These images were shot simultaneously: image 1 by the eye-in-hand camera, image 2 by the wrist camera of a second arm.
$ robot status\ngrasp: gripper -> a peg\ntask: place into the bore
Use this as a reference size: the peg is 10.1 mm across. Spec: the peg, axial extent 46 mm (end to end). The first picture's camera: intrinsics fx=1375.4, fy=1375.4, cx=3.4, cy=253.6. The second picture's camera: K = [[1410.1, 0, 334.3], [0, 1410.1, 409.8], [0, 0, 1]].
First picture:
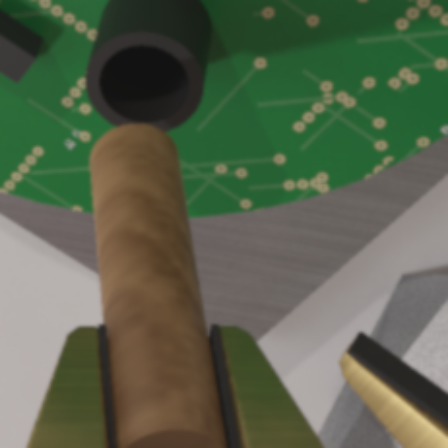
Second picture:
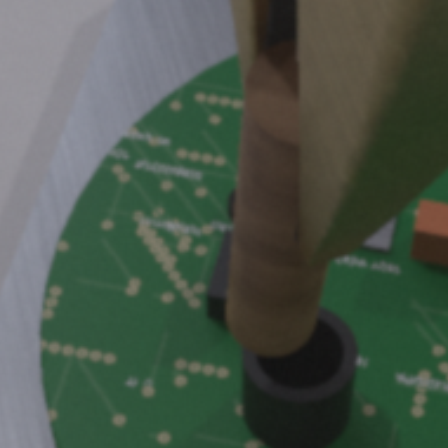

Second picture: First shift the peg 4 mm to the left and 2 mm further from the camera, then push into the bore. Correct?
No. That move goes the wrong way. Swing the peg's tail end 3° to the left and 10° further from the camera, pivoting on its tip. Move the peg 4 mm to the right and 2 mm further from the camera. Then guide it straight in.
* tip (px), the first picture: (134,160)
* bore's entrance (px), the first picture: (144,84)
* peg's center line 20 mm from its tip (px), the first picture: (148,274)
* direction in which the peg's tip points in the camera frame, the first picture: [0.00, -0.65, 0.76]
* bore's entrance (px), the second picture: (300,351)
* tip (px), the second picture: (271,314)
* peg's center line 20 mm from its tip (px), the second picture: (283,235)
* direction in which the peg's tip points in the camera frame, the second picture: [-0.10, 0.34, 0.94]
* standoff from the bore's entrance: 10 mm
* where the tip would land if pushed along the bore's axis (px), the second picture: (269,361)
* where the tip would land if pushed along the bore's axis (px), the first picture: (143,113)
